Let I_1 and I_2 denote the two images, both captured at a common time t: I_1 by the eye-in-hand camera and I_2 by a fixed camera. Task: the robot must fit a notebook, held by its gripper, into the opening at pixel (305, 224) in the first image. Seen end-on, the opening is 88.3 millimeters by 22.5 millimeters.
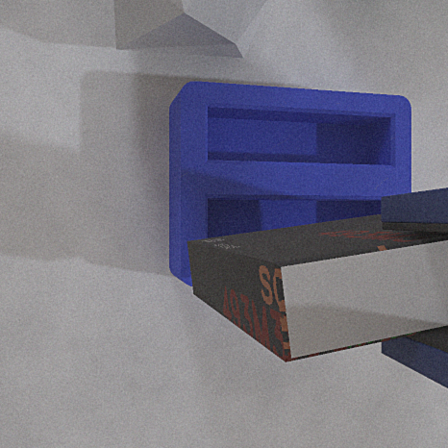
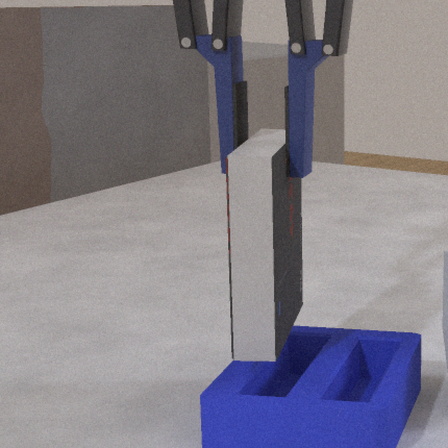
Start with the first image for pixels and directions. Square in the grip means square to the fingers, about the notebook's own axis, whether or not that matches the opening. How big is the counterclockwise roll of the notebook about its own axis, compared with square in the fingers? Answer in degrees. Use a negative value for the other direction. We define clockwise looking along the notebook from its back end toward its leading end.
7
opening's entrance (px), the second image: (286, 361)
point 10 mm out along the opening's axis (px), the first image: (315, 224)
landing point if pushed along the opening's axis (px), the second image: (270, 352)
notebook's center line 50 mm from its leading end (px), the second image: (268, 235)
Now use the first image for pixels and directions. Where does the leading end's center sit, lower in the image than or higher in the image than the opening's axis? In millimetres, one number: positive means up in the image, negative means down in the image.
-12.5
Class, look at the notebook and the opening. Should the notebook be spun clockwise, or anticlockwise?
clockwise
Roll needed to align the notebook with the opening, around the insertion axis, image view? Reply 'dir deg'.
cw 7
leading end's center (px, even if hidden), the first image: (291, 251)
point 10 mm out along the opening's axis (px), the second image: (286, 342)
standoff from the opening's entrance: 11.4 mm
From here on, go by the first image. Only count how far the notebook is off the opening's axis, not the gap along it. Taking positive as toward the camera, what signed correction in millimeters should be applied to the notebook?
-10.3 mm
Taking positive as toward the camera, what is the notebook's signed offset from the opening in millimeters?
+10.3 mm
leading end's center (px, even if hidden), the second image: (270, 331)
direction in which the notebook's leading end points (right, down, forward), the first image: [-0.25, 0.00, 0.97]
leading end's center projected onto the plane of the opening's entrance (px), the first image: (281, 250)
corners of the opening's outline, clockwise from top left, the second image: (288, 332), (329, 334), (284, 395), (235, 392)
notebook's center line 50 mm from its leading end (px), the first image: (352, 262)
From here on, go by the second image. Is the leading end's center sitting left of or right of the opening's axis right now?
left
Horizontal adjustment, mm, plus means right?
7.7 mm
